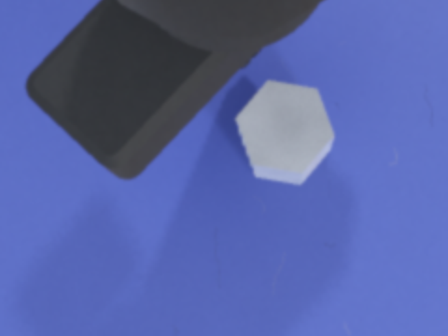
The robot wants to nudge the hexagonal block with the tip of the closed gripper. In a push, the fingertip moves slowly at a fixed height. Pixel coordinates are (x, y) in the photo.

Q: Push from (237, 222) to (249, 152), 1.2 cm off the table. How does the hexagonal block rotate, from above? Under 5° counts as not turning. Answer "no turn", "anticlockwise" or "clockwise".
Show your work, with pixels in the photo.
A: In the photo, it goes mostly up.
The center of mass is at (285, 134).
The push's line passes left of the center of mass.
Pushing up, left of the center of mass, turns it clockwise.
Answer: clockwise
